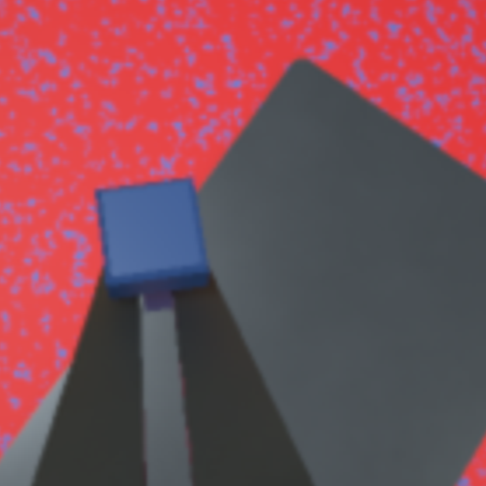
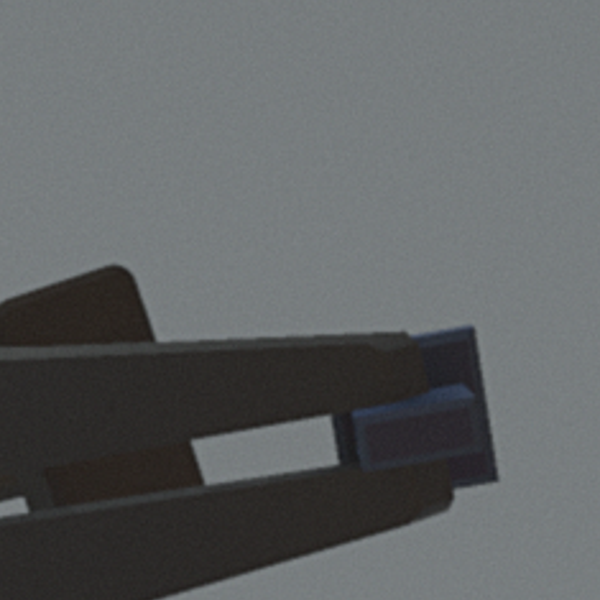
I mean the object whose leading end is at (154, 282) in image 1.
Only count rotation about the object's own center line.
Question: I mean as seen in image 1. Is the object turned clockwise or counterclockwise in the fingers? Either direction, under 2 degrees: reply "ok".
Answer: counterclockwise

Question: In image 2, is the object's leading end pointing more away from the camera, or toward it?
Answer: toward

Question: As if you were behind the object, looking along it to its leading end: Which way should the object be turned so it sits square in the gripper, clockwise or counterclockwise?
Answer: clockwise
